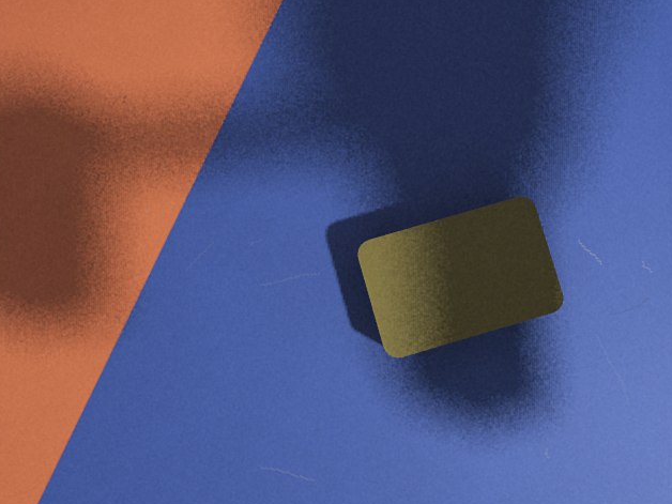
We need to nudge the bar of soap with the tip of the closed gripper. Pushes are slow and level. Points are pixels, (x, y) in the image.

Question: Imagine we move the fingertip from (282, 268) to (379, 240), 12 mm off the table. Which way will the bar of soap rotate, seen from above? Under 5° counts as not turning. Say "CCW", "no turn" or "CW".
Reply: CW
